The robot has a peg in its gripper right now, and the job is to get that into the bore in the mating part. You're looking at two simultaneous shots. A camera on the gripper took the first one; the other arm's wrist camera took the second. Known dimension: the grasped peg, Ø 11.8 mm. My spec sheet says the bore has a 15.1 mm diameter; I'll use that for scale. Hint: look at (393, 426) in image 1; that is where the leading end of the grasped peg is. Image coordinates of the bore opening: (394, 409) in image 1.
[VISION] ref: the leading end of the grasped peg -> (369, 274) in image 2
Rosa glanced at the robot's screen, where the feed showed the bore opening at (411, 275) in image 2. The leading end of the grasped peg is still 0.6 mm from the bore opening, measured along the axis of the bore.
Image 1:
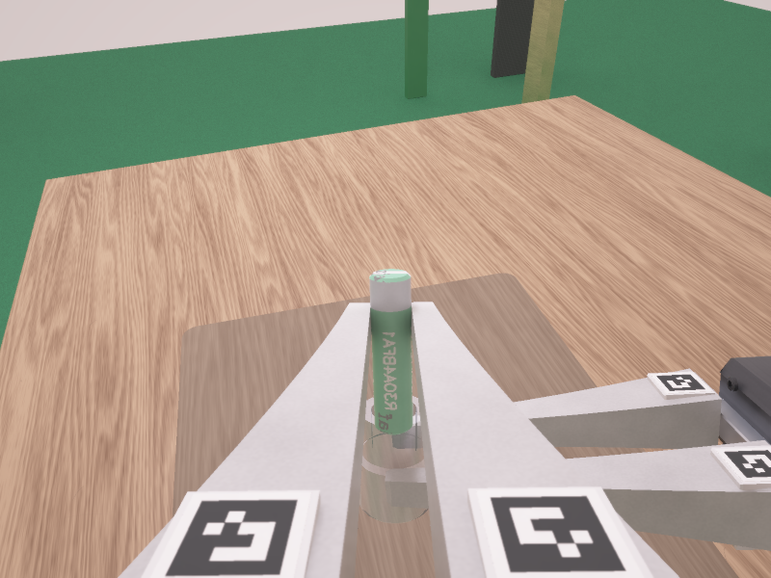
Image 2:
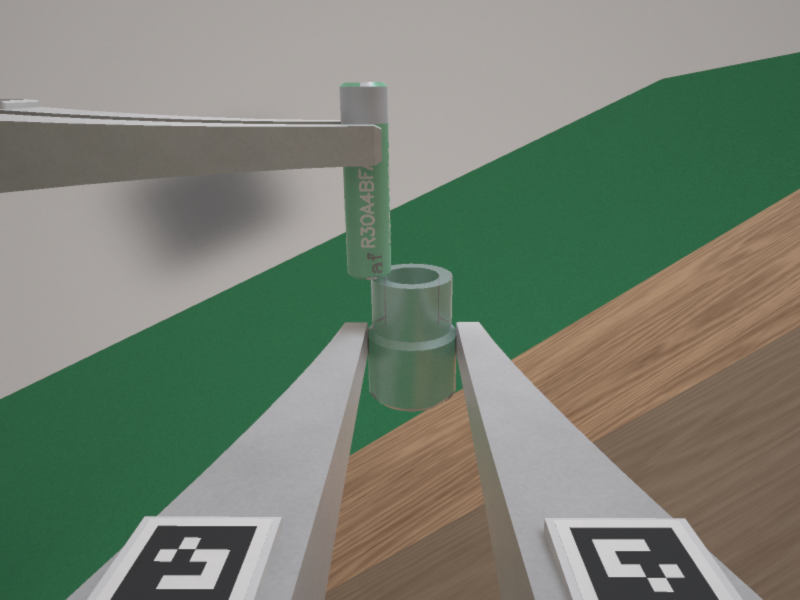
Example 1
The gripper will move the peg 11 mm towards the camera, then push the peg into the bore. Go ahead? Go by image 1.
No. That move goes the wrong way. Shift the peg 11 mm away from the camera. Then push it straight in.
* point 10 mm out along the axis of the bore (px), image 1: (393, 381)
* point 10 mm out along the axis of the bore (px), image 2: (411, 239)
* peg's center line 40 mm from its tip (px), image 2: (364, 120)
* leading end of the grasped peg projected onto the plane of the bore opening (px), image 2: (369, 276)
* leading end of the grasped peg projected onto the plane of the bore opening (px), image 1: (393, 427)
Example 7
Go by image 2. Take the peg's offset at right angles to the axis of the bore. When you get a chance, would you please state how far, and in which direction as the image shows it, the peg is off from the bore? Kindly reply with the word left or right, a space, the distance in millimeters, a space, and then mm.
left 11 mm
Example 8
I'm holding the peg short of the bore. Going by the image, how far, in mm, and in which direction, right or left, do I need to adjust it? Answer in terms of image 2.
11 mm, right
